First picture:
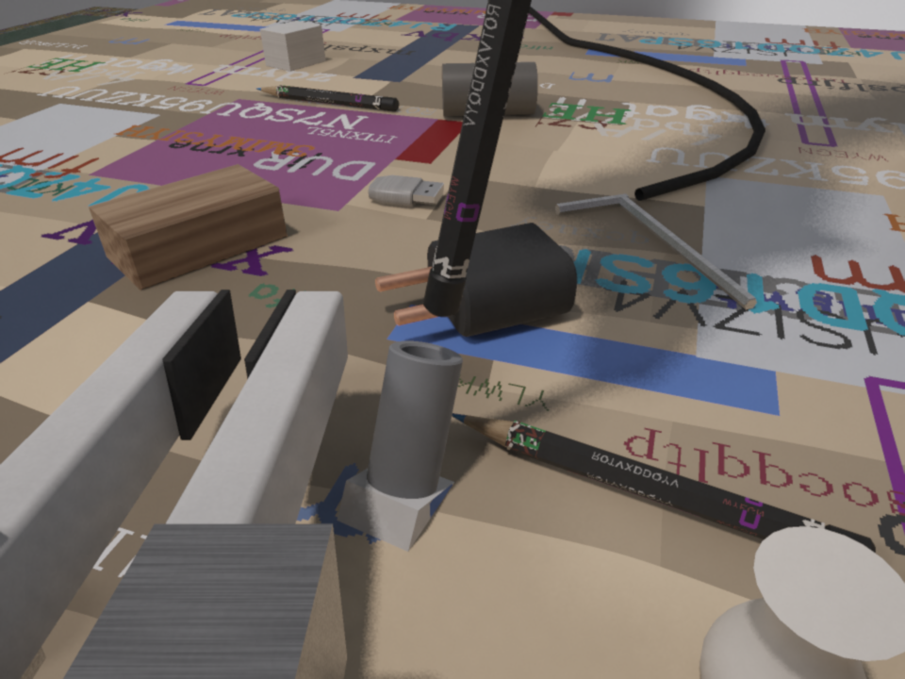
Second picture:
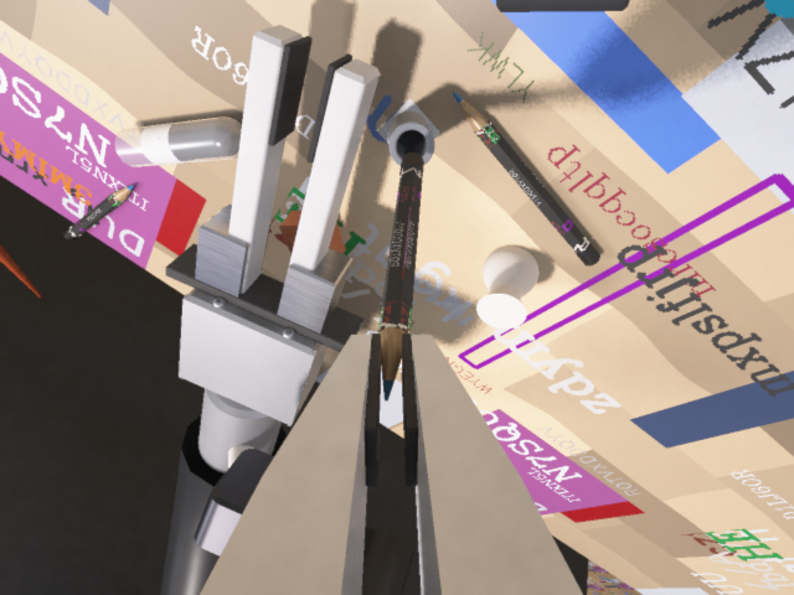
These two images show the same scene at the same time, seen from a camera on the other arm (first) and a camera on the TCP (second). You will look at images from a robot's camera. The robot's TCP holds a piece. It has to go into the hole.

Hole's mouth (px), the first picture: [426, 351]
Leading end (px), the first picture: [440, 310]
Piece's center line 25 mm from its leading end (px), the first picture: [466, 191]
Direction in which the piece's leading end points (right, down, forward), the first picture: [-0.21, 0.84, 0.51]
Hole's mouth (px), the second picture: [411, 146]
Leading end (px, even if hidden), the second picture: [412, 161]
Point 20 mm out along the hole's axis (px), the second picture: [414, 158]
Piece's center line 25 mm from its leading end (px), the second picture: [408, 204]
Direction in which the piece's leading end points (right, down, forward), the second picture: [0.09, -0.71, 0.70]
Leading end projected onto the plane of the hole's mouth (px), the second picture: [411, 155]
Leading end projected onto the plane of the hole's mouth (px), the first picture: [431, 355]
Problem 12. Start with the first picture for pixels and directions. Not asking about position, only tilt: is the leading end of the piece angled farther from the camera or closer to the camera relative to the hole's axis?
Farther
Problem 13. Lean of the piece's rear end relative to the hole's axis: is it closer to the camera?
Yes
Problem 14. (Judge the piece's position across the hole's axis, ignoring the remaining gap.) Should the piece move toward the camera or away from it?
away
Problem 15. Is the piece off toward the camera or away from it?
toward
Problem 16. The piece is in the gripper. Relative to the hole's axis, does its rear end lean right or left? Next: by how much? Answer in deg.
2° right
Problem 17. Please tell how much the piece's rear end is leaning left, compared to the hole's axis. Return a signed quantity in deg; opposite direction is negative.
-2
